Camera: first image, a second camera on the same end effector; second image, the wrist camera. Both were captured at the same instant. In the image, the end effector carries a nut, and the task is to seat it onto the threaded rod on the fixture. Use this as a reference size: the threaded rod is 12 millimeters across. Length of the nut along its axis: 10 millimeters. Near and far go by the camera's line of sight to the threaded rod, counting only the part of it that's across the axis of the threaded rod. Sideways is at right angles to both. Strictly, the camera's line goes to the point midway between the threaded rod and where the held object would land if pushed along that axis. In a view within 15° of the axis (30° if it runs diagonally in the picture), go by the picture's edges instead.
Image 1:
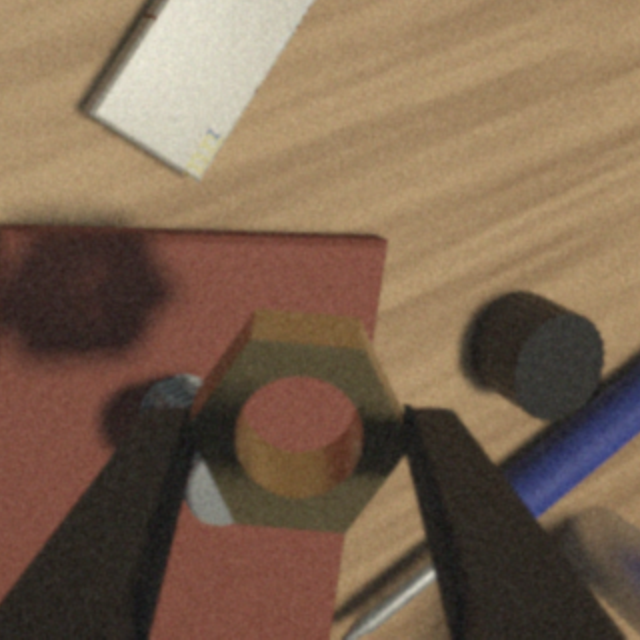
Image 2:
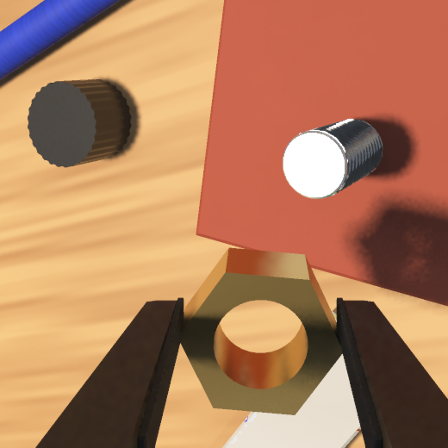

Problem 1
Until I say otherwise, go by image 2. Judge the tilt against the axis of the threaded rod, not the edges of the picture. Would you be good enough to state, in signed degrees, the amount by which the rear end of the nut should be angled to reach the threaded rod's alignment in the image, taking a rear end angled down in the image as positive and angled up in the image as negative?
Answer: -3°
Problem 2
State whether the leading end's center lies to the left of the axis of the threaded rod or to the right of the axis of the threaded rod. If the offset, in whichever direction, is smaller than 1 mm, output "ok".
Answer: left
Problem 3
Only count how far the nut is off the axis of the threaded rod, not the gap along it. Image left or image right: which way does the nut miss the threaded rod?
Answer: Image left
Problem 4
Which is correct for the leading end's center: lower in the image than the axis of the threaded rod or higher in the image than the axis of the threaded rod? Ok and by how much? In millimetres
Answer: lower, 19.5 mm
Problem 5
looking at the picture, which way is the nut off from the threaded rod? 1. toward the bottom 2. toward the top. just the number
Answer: 1
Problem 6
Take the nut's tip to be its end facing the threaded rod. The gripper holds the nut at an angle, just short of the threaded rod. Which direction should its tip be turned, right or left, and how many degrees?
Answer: Right, 24 degrees
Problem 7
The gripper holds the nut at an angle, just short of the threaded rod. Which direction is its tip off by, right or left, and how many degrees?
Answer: Left, 24 degrees
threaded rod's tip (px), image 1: (230, 485)
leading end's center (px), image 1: (299, 397)
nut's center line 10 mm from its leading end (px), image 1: (299, 436)
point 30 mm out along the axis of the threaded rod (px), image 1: (335, 629)
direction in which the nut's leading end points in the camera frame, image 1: [0.00, -0.14, 0.99]
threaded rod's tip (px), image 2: (313, 165)
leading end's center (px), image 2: (260, 312)
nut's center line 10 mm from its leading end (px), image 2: (260, 344)
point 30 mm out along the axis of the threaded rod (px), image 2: (232, 199)
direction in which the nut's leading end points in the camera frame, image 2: [0.00, -0.14, 0.99]
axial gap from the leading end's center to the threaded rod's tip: 17.7 mm
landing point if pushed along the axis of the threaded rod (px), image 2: (303, 277)
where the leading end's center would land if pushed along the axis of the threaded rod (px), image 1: (240, 340)
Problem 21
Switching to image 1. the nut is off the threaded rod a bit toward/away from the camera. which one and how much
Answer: toward, 15.0 mm
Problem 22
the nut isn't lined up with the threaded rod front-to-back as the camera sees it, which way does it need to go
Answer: back, away from the camera
